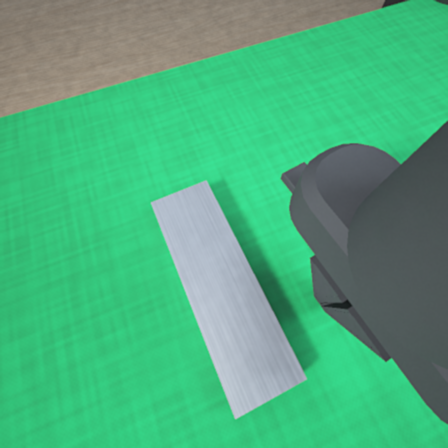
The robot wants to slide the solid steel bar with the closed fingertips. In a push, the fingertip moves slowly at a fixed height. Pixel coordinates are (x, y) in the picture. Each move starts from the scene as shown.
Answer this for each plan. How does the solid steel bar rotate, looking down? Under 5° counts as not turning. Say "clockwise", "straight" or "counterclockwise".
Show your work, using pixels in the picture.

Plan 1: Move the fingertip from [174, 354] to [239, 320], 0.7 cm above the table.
Center of mass: [218, 280]
Looking along the push, its line passes 2.9 cm right of the center of mass.
Pushing on the right turns it counterclockwise.
Answer: counterclockwise

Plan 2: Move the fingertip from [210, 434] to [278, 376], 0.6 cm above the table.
Center of mass: [218, 280]
Looking along the push, its line passes 6.6 cm right of the center of mass.
Pushing on the right turns it counterclockwise.
Answer: counterclockwise

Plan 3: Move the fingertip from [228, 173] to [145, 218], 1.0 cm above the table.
Center of mass: [218, 280]
Looking along the push, its line passes 6.7 cm right of the center of mass.
Pushing on the right turns it counterclockwise.
Answer: counterclockwise
